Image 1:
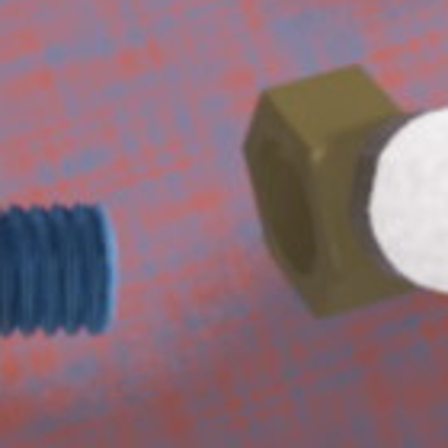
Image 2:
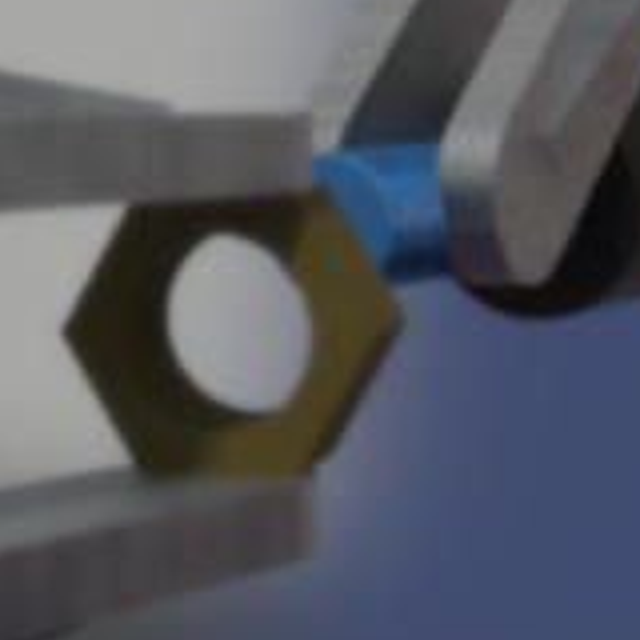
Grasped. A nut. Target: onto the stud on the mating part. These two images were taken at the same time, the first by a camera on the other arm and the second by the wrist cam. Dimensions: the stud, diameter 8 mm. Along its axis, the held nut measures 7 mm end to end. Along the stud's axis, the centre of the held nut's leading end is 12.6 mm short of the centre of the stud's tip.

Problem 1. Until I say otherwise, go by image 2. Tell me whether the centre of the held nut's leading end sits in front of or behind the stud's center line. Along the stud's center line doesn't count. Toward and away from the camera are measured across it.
In front
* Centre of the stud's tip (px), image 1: (102, 268)
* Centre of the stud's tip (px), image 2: (326, 224)
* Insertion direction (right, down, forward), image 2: [0.44, -0.01, 0.90]

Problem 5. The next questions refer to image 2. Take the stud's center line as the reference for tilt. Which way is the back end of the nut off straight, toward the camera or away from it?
Toward the camera, by 14°.
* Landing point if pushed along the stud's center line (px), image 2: (380, 294)
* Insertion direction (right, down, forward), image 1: [-0.97, 0.00, -0.24]

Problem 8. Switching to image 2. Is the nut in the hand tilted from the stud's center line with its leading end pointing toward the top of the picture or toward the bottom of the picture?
Up
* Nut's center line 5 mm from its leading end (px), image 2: (226, 328)
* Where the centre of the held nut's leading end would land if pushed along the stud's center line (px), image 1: (87, 210)
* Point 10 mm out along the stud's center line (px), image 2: (228, 237)
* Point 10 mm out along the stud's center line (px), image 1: (265, 264)
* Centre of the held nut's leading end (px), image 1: (286, 206)
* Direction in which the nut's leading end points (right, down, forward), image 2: [0.20, -0.01, 0.98]
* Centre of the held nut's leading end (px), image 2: (257, 317)

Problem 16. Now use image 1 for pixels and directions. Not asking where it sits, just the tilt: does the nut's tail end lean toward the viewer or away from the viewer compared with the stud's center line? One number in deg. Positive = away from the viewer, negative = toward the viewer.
-1
